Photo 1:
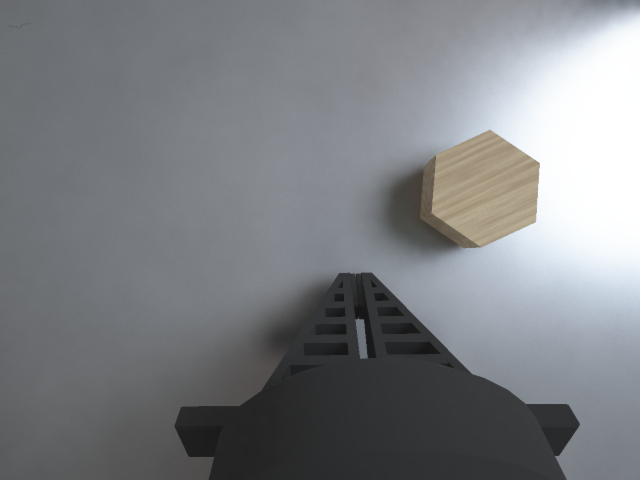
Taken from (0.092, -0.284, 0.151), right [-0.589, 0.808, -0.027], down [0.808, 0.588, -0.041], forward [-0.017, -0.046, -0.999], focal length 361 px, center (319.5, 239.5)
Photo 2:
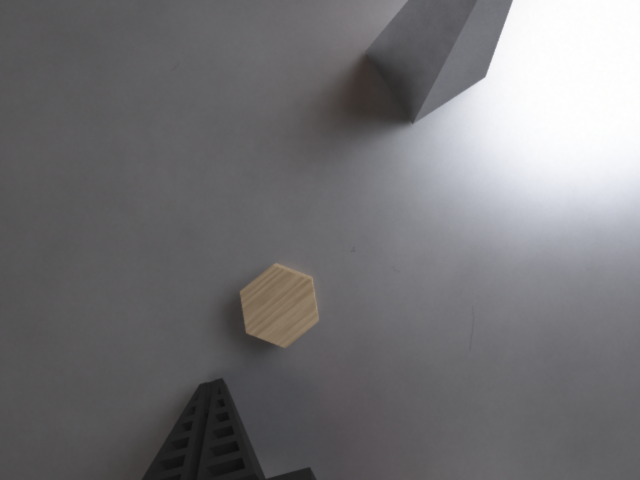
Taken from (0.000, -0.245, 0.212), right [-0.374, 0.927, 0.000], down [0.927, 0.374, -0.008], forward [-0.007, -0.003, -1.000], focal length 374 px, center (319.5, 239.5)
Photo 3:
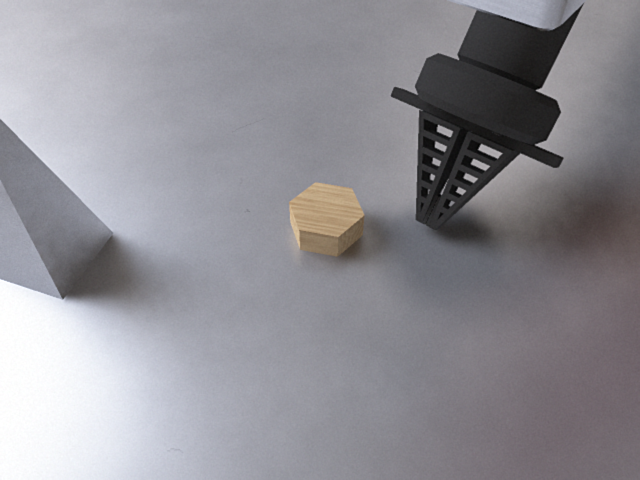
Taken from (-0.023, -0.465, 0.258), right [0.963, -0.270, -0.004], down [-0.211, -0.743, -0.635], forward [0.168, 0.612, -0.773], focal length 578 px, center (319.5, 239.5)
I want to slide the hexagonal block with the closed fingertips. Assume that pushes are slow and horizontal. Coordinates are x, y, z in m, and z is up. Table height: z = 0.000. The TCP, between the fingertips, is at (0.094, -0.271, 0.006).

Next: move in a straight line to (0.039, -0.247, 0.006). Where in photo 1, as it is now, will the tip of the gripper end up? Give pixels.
(485, 201)

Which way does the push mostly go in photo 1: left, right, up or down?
right

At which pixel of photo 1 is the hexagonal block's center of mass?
(476, 192)

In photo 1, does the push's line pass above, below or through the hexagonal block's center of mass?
Below it

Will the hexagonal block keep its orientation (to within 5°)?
No

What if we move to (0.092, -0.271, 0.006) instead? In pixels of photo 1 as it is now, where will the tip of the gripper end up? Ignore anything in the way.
(358, 274)

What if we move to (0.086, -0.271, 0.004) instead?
(366, 262)
